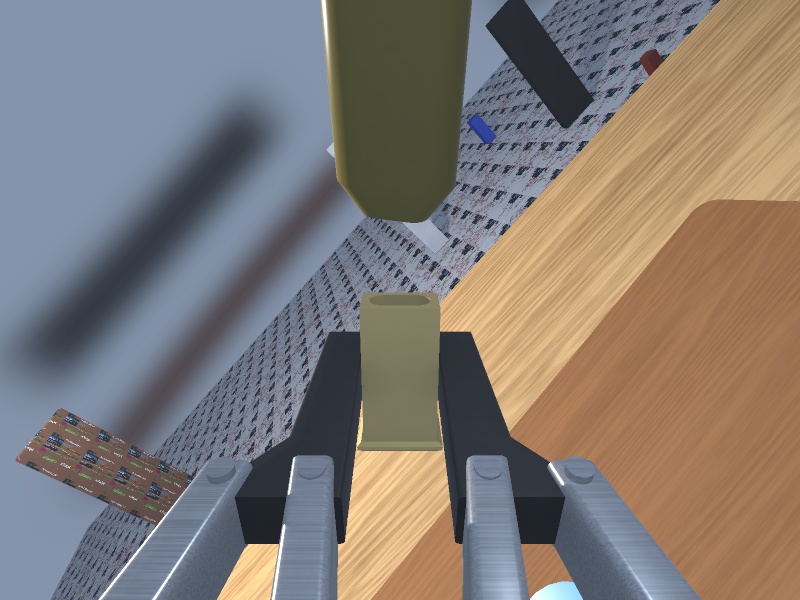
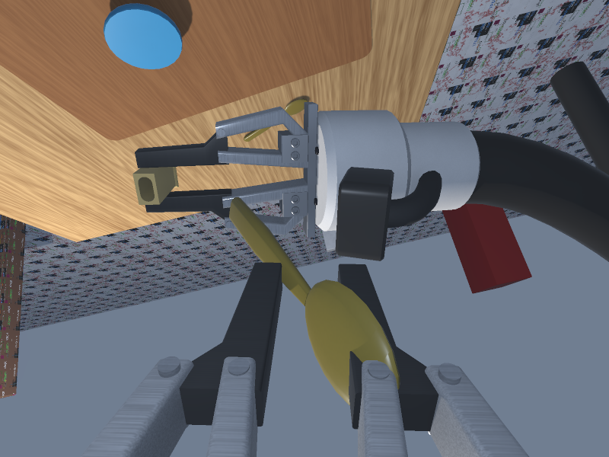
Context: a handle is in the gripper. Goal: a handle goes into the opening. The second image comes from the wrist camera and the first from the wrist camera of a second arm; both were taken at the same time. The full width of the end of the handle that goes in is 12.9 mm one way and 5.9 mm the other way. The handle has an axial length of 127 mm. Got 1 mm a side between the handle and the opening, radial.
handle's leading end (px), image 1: x=395, y=212
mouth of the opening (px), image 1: x=399, y=300
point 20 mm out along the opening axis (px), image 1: x=399, y=217
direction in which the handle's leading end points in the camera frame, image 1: [0.00, 0.76, 0.65]
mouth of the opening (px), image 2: x=146, y=189
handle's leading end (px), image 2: x=233, y=206
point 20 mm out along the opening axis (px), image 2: x=133, y=201
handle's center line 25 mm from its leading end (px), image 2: x=248, y=224
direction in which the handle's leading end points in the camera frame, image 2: [-0.43, -0.38, 0.82]
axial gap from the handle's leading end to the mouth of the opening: 28.7 mm
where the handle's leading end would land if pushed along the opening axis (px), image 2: x=239, y=188
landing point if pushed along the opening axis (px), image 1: x=396, y=429
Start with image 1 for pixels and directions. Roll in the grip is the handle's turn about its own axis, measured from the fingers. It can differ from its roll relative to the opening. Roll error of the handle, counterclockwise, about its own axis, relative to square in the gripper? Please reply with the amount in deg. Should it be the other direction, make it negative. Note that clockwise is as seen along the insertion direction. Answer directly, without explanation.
-13
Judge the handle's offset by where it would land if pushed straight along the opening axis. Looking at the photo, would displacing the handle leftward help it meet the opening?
No
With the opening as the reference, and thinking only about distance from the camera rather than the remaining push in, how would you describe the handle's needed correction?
Further from the camera
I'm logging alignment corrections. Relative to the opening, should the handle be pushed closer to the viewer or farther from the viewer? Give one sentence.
It should be pushed farther from the viewer.
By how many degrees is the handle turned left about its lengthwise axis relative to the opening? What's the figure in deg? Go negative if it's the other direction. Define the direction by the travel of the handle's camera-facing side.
+13
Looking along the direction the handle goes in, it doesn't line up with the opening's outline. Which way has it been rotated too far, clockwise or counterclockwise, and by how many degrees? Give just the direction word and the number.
clockwise 13
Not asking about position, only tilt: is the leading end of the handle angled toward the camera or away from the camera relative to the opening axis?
away
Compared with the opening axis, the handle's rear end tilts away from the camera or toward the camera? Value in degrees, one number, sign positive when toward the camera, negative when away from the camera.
+22
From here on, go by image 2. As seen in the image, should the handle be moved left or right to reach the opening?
Left
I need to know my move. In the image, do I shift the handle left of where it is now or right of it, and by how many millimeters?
Left of it, 52.7 mm
